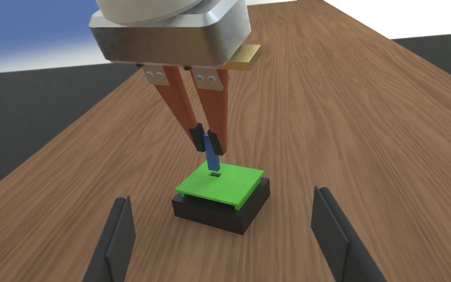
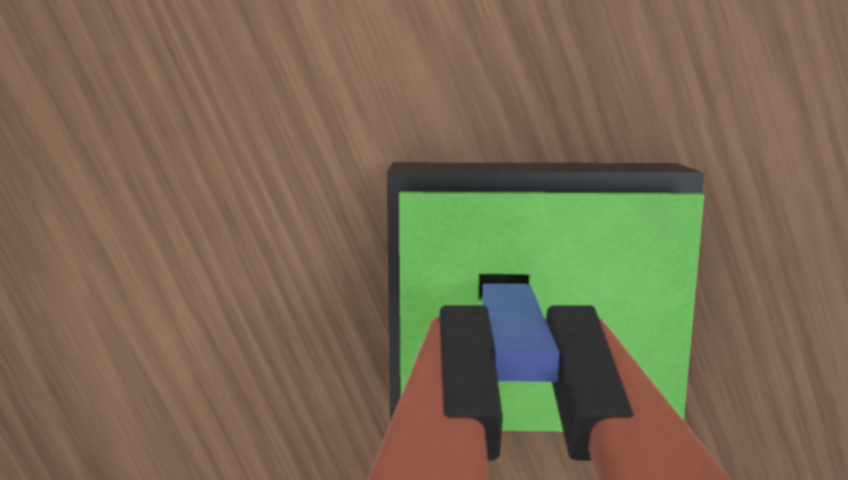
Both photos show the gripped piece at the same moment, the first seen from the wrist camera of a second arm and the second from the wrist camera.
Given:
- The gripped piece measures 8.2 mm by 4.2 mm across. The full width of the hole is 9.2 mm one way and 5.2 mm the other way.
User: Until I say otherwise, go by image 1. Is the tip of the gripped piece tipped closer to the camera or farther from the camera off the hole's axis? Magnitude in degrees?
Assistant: farther, 1°
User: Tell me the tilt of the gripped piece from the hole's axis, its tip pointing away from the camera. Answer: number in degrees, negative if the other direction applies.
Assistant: +1
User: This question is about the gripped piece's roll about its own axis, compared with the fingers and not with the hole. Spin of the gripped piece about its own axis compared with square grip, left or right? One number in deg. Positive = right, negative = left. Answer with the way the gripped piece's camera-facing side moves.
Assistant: 0
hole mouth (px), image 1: (215, 174)
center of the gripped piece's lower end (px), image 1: (214, 169)
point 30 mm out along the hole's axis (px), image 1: (210, 139)
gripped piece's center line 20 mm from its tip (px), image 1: (211, 146)
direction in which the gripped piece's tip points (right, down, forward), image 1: [0.11, 0.89, 0.45]
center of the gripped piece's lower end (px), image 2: (506, 295)
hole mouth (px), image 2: (504, 288)
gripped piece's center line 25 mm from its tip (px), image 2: (522, 352)
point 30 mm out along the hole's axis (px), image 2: (523, 351)
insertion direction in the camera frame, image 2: [0.03, -0.22, 0.97]
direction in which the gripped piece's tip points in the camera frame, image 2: [0.02, -0.24, 0.97]
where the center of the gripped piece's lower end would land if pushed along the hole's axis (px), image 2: (504, 288)
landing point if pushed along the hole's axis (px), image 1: (215, 174)
